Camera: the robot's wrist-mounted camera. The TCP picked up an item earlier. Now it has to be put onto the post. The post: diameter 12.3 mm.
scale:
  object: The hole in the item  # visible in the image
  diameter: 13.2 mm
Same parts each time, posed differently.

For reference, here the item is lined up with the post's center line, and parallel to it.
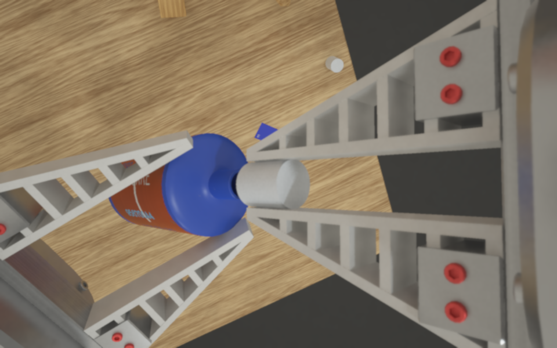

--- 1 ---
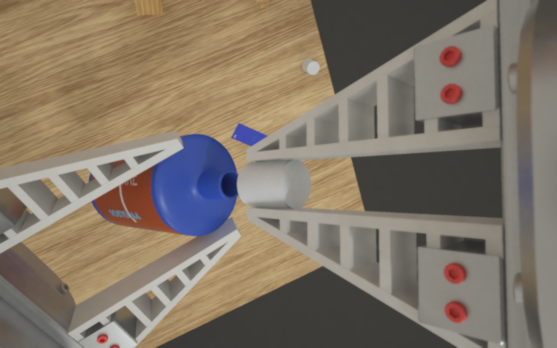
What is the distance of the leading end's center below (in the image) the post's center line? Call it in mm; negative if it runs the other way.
0
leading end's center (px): (252, 184)
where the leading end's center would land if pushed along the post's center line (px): (230, 184)
